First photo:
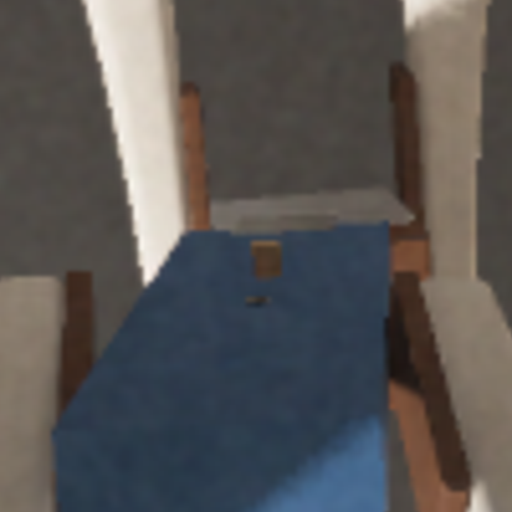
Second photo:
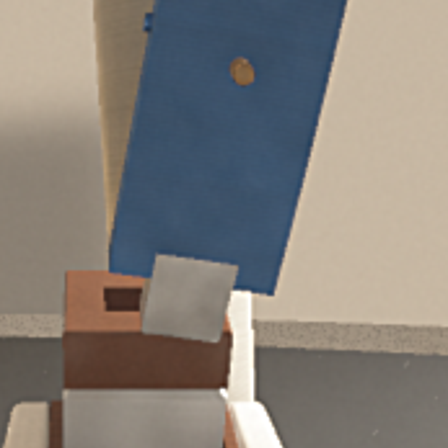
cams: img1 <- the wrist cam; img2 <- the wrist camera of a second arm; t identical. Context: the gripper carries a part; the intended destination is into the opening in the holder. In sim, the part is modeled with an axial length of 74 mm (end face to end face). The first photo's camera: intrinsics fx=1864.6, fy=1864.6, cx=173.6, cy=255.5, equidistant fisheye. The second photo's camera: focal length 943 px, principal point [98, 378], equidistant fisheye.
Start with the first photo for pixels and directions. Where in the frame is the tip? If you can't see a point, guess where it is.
[291, 245]
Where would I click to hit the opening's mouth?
[332, 331]
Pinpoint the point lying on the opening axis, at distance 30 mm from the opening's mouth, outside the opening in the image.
[374, 417]
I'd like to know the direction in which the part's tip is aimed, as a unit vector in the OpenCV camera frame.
[0.11, -0.16, 0.98]
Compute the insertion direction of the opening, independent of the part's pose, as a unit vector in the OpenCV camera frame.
[-0.03, -0.18, 0.98]
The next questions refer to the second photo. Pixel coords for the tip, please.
[178, 325]
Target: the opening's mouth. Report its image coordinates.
[144, 299]
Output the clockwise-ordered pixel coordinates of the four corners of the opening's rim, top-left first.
[103, 286], [182, 287], [187, 312], [104, 311]
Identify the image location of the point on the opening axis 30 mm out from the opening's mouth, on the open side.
[153, 56]
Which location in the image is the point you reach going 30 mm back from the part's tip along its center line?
[234, 70]
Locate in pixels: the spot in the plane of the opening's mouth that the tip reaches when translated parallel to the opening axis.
[177, 334]
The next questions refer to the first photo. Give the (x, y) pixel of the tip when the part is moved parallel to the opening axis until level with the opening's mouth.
[289, 243]
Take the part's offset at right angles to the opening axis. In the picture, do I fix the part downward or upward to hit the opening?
Fix it downward in the picture.
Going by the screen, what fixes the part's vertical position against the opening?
Bring it lower
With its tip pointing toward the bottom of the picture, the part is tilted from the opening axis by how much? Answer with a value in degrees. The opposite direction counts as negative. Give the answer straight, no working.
1
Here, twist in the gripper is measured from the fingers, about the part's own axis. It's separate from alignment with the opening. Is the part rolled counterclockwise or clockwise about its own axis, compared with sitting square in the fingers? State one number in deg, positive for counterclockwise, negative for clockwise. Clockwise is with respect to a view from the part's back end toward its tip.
4
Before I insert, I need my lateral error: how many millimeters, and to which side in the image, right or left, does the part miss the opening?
4 mm, left
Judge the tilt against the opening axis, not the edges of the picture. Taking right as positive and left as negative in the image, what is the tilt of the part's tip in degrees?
8°
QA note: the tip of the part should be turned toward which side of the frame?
Left
